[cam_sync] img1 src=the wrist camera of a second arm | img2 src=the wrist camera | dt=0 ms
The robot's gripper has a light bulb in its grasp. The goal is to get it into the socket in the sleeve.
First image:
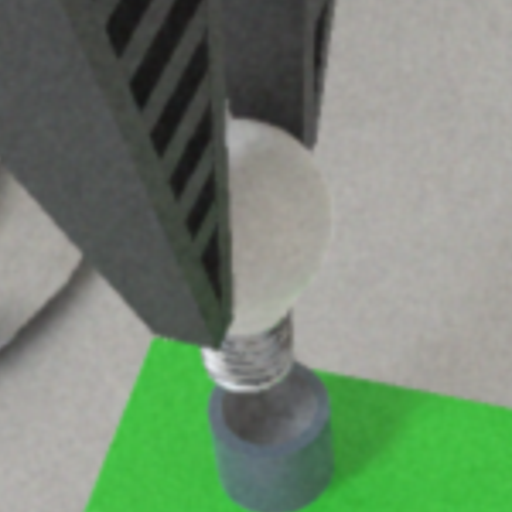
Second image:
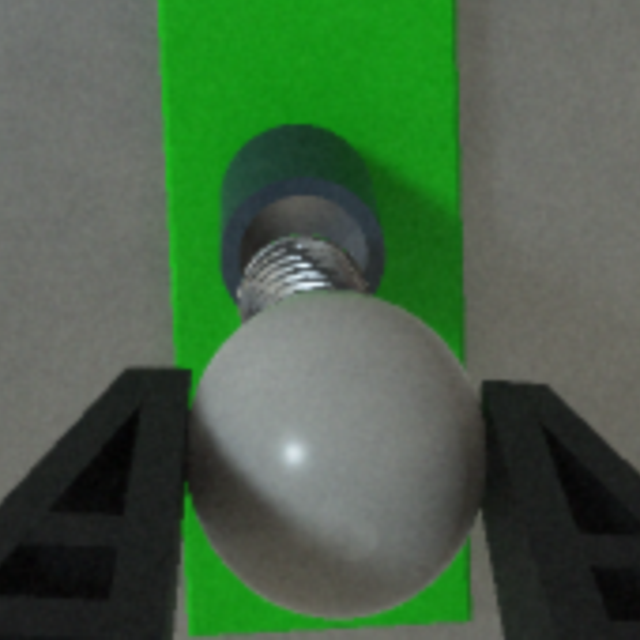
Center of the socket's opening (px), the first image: [268, 406]
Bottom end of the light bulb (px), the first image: [248, 357]
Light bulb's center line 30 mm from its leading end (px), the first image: [234, 194]
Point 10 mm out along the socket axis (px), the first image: [262, 362]
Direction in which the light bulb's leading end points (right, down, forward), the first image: [-0.02, 0.59, 0.80]
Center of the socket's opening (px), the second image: [302, 257]
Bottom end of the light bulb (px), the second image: [301, 292]
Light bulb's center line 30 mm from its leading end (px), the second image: [342, 479]
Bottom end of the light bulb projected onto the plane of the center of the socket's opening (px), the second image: [297, 240]
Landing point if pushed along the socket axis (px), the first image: [255, 406]
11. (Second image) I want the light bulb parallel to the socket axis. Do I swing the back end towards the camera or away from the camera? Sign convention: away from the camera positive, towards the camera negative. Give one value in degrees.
-1
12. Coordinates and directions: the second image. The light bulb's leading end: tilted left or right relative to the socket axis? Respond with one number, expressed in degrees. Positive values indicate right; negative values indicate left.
-3
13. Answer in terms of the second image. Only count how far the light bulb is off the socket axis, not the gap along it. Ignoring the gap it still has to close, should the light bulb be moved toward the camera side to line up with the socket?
No
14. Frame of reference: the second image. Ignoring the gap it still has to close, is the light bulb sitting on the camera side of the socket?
Yes
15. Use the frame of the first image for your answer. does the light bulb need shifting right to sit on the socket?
yes
